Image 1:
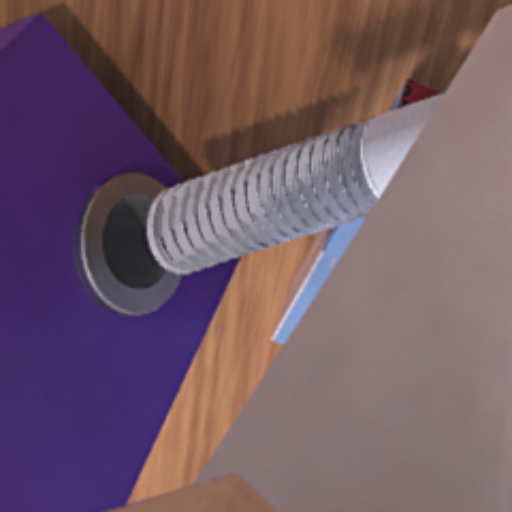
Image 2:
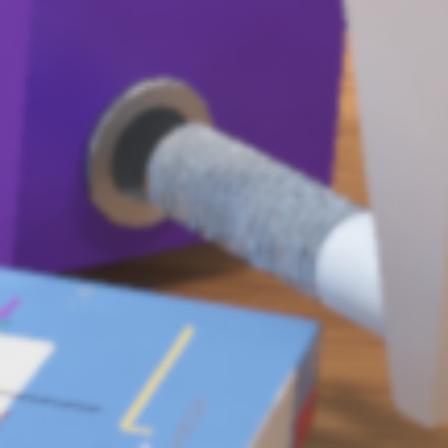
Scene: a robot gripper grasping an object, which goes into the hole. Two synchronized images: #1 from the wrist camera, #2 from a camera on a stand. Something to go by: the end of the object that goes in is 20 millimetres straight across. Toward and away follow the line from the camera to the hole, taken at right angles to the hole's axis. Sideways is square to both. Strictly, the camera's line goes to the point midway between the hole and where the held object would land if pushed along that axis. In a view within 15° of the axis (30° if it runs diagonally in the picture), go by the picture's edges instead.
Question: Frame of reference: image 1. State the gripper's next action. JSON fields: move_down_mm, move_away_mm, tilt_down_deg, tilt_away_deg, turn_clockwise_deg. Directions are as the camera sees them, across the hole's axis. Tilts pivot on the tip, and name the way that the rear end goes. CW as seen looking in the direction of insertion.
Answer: {"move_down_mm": -0.3, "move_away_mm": 0.4, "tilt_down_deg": 0, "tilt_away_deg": 0, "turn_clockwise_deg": 0}
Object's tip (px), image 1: [177, 230]
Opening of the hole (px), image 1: [139, 241]
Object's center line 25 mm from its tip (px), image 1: [271, 199]
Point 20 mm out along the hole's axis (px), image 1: [212, 217]
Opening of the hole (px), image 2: [151, 154]
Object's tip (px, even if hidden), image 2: [183, 169]
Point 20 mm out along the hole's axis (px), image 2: [211, 186]
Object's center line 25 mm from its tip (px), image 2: [260, 210]
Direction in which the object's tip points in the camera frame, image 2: [-0.64, -0.23, 0.73]
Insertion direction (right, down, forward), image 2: [-0.65, -0.22, 0.73]
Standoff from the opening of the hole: 10.8 mm
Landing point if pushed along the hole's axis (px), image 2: [152, 152]
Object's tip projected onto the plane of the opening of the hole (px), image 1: [138, 242]
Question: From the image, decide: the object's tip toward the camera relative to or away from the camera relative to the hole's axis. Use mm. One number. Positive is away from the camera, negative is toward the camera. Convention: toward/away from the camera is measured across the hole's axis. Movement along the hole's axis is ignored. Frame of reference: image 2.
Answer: -0.3
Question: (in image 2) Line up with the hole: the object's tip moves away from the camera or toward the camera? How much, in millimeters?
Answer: 0.3 mm away
